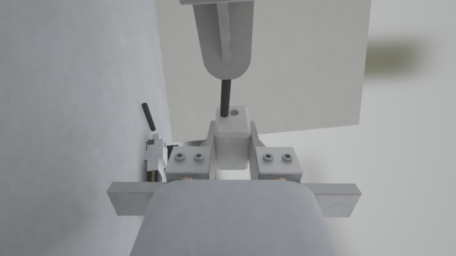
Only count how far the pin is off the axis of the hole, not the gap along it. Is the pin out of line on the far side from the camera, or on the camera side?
On the camera side, 4.2 mm.
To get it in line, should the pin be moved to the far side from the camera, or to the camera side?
To the far side from the camera, 4.2 mm.
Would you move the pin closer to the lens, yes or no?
No
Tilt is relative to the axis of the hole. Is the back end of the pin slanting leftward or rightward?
It slants rightward.
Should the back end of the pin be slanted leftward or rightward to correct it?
It should be slanted leftward.
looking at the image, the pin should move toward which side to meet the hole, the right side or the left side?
the right side
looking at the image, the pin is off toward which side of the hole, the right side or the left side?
the left side
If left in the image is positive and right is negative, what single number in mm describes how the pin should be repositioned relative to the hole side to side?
-5.4 mm
